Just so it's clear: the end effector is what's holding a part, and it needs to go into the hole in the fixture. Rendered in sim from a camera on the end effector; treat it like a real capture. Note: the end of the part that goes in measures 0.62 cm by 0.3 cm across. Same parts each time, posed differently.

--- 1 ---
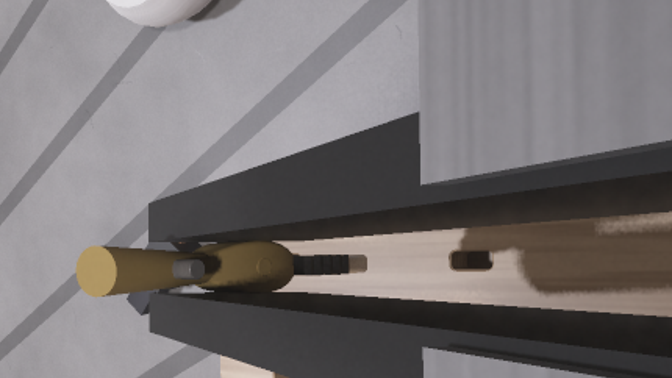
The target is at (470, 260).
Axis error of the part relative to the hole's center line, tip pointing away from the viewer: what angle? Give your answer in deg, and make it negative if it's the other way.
-8
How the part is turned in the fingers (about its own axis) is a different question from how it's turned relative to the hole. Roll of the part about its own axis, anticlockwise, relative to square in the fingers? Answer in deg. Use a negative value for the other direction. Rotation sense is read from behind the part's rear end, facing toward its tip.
0
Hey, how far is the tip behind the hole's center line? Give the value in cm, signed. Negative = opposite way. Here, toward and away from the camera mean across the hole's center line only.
1.0
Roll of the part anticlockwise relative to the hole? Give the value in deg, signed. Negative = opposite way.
0

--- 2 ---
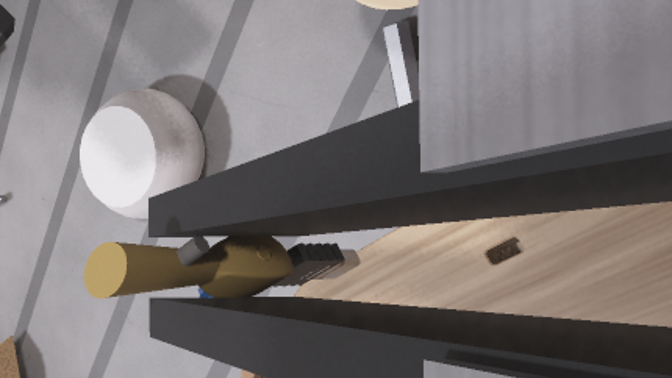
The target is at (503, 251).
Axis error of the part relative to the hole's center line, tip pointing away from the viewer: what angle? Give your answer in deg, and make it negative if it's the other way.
-2
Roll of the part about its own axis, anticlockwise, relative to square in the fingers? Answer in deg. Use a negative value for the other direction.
27
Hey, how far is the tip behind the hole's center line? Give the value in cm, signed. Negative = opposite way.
0.4
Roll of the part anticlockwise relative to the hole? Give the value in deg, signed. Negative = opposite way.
0
